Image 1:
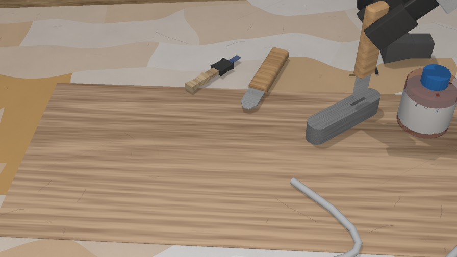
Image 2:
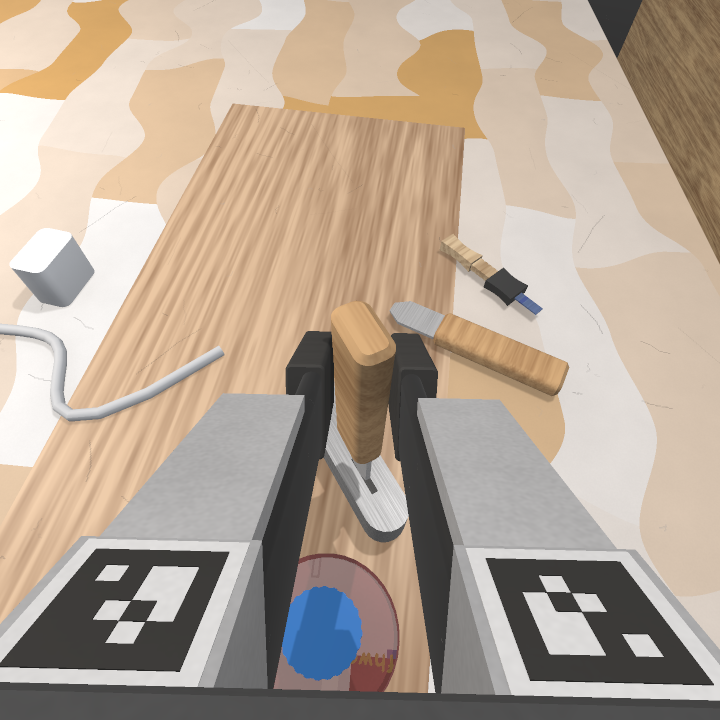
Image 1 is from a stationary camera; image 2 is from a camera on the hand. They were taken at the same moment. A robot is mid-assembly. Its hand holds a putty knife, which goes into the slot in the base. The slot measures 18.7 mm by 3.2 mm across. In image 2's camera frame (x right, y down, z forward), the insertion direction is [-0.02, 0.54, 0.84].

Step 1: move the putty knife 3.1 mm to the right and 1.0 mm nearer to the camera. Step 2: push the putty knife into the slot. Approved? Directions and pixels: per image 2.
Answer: No. Twist the putty knife 3° anticlockwise, as seen from its top. Then make that move, and guide it straight in.
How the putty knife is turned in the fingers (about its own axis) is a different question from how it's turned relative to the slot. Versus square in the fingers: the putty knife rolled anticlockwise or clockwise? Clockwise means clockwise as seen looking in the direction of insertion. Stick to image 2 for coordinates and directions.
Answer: anticlockwise
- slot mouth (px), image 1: (358, 101)
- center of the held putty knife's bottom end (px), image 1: (358, 98)
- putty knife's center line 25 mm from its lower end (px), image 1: (362, 78)
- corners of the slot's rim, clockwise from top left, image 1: (350, 104), (363, 97), (366, 98), (352, 106)
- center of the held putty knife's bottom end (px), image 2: (357, 467)
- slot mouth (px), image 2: (364, 474)
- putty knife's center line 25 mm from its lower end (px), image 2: (358, 445)
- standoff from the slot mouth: 6.0 mm
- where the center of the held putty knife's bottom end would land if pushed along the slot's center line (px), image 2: (357, 472)
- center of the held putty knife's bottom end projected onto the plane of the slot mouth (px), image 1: (357, 103)
